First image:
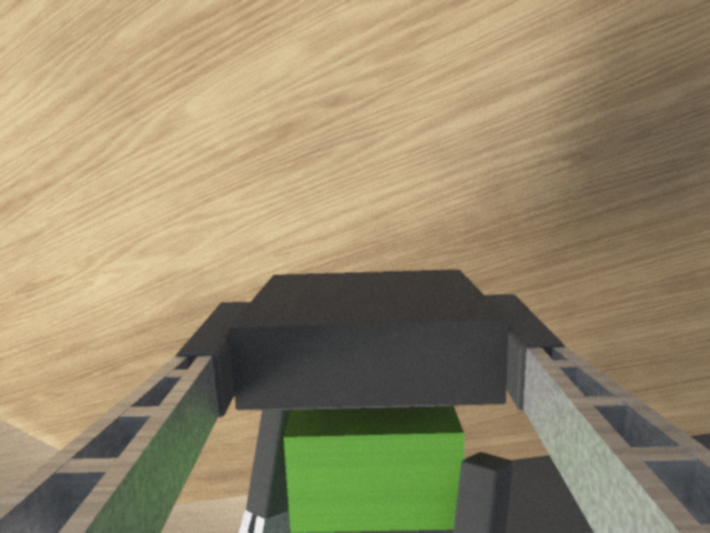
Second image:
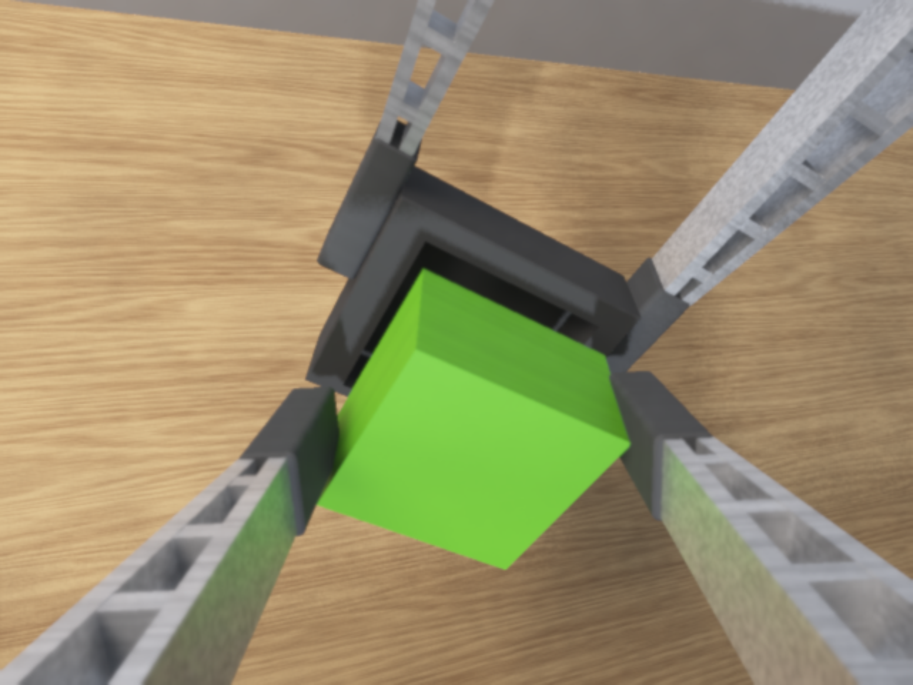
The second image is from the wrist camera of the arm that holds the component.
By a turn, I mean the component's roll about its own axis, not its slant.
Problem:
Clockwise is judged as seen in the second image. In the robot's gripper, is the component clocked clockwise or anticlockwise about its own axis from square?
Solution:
clockwise
